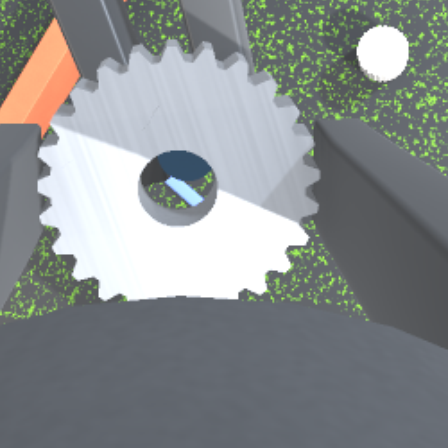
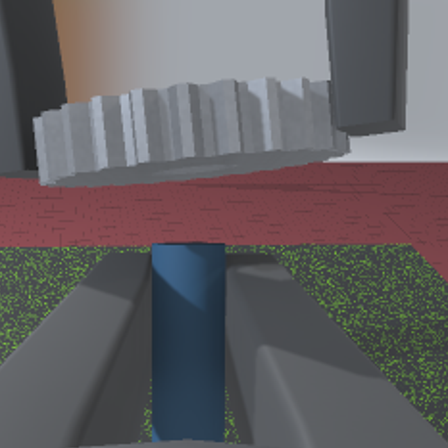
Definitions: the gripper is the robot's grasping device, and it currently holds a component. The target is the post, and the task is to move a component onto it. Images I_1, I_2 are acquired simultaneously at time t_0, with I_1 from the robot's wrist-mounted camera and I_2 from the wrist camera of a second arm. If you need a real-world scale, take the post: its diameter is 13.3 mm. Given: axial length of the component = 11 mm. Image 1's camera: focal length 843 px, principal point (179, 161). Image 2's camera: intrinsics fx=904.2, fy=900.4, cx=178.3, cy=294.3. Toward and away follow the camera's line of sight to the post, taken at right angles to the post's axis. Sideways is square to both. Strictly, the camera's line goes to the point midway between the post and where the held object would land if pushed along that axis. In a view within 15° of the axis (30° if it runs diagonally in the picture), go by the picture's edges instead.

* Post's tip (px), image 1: (186, 152)
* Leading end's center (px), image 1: (177, 173)
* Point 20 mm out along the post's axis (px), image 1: (176, 178)
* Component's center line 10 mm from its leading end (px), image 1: (177, 187)
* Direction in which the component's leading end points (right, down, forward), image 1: [0.00, -0.26, 0.96]
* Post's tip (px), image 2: (189, 243)
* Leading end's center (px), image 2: (194, 169)
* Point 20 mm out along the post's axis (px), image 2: (189, 131)
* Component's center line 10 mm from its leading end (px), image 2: (188, 114)
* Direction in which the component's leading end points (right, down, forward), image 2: [0.10, 0.99, 0.06]
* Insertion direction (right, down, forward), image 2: [0.00, 1.00, 0.10]
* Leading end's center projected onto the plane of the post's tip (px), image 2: (193, 243)
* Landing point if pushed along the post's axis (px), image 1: (184, 156)

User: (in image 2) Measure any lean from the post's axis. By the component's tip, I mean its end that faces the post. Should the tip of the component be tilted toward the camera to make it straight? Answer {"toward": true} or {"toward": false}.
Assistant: {"toward": false}

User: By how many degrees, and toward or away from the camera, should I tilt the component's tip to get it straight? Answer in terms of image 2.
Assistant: 2 degrees, away from the camera.

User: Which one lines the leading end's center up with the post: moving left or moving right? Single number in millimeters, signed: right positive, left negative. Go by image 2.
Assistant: -1

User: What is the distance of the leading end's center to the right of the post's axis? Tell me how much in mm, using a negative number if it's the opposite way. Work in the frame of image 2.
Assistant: 1

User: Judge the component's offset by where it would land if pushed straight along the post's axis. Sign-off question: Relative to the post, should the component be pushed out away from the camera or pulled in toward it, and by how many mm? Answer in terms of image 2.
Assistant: In toward the camera, 1 mm

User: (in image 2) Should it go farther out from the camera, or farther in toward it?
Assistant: Farther in toward the camera, 1 mm.

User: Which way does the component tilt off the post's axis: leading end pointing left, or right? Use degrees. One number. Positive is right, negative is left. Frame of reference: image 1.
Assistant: -6

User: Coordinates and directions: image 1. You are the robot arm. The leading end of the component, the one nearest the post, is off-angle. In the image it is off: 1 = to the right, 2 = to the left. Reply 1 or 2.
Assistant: 2
